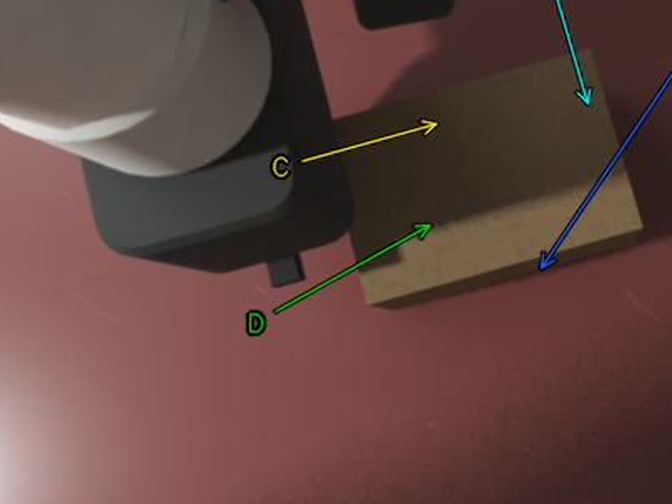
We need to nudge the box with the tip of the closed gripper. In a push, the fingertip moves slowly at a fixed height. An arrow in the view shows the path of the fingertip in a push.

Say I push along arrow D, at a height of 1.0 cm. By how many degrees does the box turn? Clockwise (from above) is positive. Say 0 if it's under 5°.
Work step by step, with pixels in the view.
The push goes from [275, 311] to [429, 225].
In the view, it goes mostly right.
The center of mass is at [487, 186]. Projected to the push's height, it's at [490, 192].
The push's line passes through the center of mass.
Pushing right, through the center of mass, slides it with almost no turn.
Answer: 0
